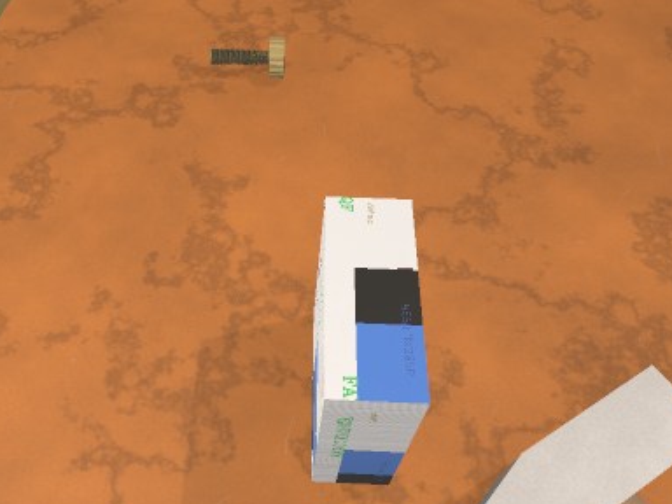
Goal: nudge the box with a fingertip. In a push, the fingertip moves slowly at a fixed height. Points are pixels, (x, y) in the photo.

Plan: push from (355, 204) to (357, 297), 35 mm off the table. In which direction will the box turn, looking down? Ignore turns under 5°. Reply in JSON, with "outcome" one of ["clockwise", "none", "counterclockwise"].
{"outcome": "none"}
